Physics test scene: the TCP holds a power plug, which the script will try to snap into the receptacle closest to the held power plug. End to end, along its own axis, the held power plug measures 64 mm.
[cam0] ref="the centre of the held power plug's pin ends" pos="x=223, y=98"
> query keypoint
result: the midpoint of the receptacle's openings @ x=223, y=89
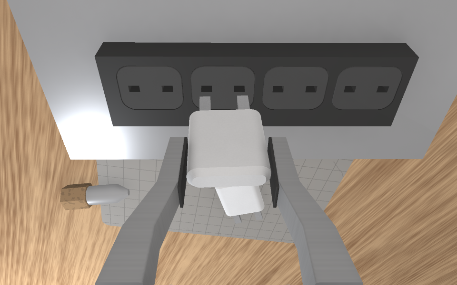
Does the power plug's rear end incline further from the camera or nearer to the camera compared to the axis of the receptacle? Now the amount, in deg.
further, 2 deg
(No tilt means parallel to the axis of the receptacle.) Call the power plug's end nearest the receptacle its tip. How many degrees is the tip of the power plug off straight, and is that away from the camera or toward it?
2°, toward the camera
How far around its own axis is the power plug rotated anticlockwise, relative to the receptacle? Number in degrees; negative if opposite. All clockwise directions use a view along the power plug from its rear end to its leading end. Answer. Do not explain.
0
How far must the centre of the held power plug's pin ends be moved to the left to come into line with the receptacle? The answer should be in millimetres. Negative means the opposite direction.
0.5
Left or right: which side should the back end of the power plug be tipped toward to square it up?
Left
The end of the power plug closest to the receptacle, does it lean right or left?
It leans left.
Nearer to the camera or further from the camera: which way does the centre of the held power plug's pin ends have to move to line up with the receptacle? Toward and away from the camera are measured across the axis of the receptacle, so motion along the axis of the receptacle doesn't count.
further
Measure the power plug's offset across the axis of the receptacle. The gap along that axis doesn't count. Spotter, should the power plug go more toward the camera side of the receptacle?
No
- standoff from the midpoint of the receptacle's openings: 25.3 mm
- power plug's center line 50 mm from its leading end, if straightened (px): x=224, y=155
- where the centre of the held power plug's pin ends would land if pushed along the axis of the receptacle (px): x=223, y=76
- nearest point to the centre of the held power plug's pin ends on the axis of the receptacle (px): x=223, y=111
